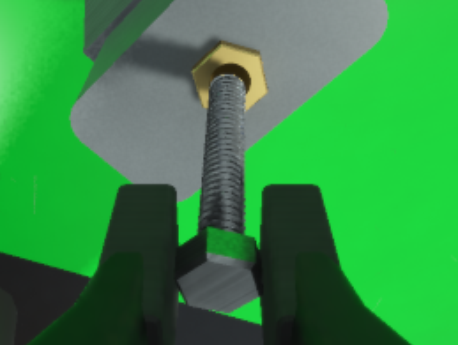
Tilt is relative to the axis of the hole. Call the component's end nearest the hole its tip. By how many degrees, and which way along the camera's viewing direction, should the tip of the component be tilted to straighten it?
8° away from the camera
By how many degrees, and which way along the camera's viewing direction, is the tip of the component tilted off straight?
8° toward the camera
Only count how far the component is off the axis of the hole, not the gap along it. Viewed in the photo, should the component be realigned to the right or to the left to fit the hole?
Right
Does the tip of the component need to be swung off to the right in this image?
No.
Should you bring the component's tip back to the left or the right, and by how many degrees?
The left, 2°
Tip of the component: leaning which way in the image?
Right
